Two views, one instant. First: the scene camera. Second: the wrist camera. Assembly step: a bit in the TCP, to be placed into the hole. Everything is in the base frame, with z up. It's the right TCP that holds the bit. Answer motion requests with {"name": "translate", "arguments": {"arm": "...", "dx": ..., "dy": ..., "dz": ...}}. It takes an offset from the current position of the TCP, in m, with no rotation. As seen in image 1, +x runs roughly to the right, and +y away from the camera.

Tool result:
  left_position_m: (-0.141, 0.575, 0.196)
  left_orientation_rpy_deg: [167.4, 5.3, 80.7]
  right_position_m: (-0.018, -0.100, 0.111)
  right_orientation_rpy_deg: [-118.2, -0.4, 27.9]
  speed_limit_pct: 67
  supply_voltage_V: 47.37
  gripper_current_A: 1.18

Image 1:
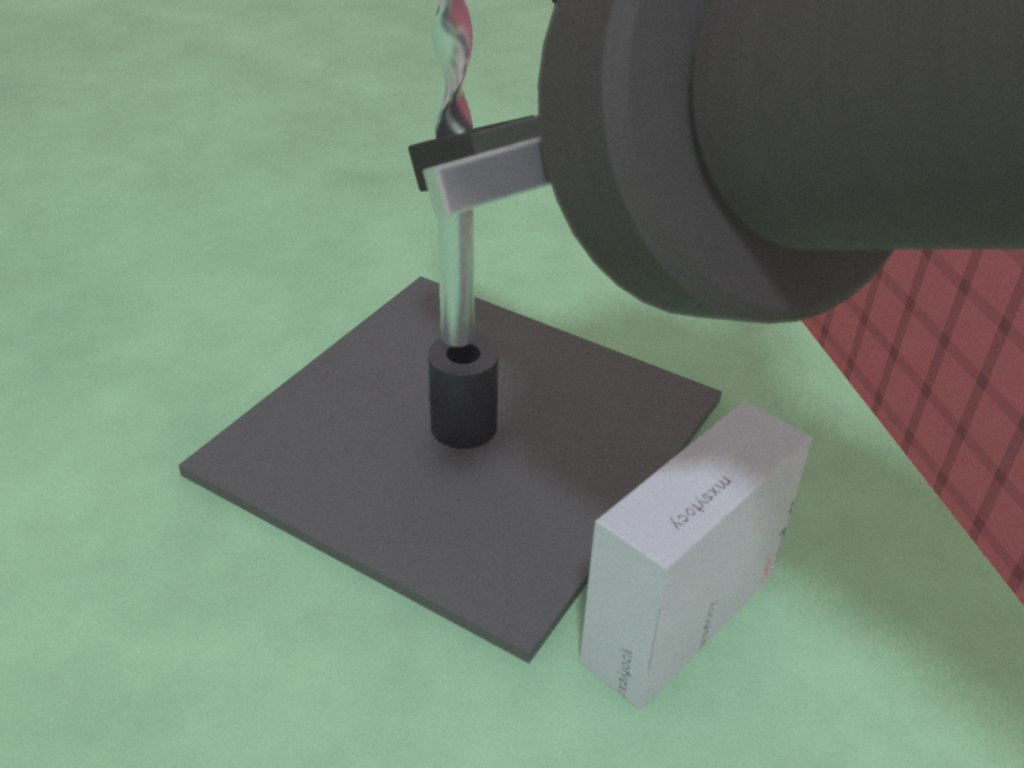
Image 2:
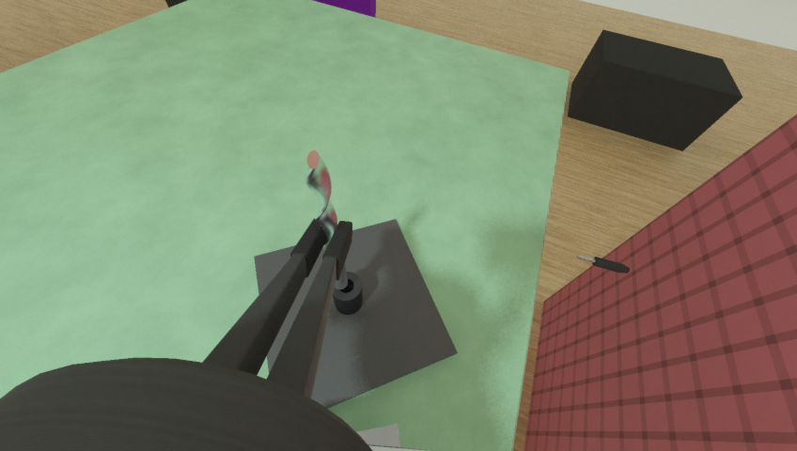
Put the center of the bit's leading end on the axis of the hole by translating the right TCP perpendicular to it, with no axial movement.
{"name": "translate", "arguments": {"arm": "right", "dx": 0.002, "dy": 0.004, "dz": 0.000}}

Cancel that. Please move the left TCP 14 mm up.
{"name": "translate", "arguments": {"arm": "left", "dx": 0.000, "dy": 0.000, "dz": 0.014}}
